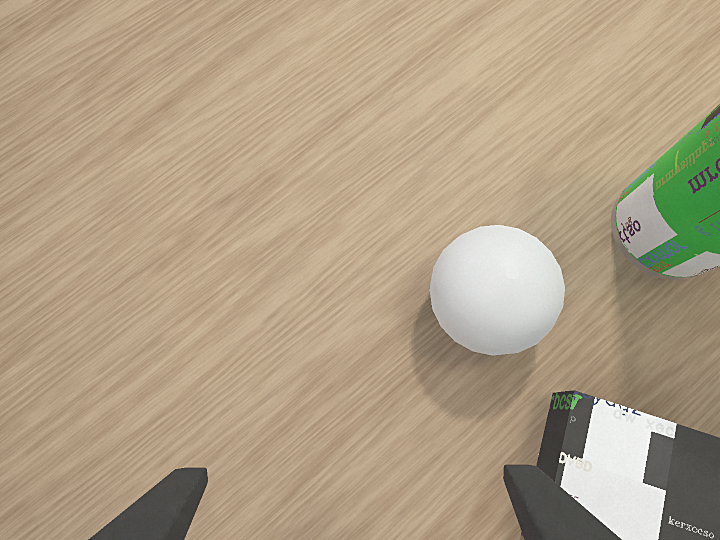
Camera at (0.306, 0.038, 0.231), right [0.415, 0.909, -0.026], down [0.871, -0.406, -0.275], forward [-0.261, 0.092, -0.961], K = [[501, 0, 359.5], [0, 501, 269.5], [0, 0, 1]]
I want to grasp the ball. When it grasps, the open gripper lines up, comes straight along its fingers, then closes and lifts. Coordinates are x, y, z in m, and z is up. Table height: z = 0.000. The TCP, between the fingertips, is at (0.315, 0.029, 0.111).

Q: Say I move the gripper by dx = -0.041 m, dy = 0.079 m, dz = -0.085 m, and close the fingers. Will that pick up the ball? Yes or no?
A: Yes

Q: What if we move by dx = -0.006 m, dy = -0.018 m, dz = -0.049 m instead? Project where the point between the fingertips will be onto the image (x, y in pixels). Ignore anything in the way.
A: (302, 462)

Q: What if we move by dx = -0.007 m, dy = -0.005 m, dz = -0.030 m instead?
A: (333, 446)

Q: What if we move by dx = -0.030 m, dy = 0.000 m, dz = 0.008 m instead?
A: (297, 345)
